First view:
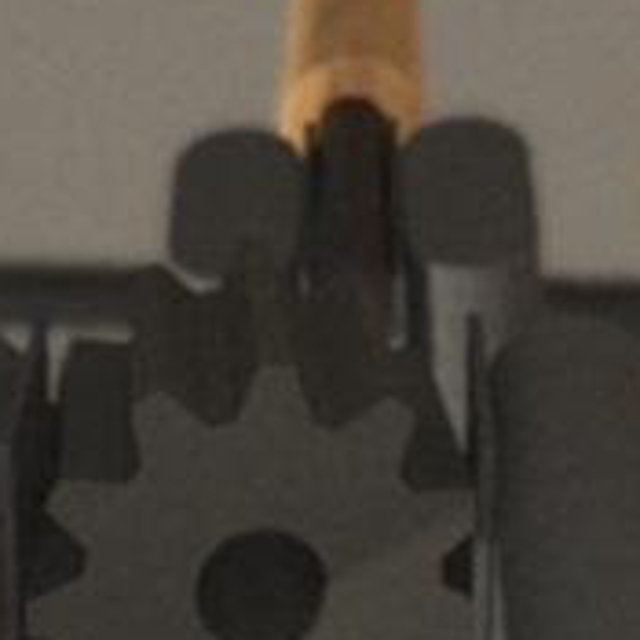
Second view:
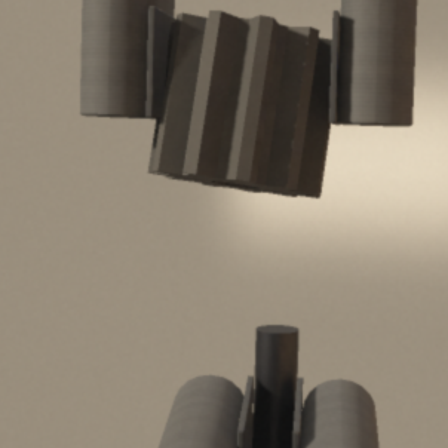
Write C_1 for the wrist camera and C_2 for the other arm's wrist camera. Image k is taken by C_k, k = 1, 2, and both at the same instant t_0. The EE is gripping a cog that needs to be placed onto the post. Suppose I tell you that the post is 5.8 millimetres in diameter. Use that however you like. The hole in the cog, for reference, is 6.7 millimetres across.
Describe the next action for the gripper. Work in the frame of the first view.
Swing the cog's back end 5° left and 7° away from the camera, pivoting on its leading end. Move the cog 6.3 mm right. Then guide it straight on.
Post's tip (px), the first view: (350, 292)
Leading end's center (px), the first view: (242, 432)
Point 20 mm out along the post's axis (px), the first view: (349, 442)
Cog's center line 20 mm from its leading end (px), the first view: (261, 586)
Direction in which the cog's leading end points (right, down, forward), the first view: [-0.10, -0.12, 0.99]
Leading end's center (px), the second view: (235, 185)
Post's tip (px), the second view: (277, 329)
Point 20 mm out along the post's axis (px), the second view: (282, 180)
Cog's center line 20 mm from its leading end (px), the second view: (257, 40)
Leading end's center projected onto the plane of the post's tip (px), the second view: (231, 326)
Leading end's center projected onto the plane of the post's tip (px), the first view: (257, 289)
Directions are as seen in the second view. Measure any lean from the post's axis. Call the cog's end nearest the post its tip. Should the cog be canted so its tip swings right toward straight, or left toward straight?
Right
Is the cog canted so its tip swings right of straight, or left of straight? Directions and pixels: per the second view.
Left
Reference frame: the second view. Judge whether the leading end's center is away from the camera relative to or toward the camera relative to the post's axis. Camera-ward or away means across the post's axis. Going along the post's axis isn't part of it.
Away
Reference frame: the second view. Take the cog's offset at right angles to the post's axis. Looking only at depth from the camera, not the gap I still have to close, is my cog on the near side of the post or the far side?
It's on the far side.
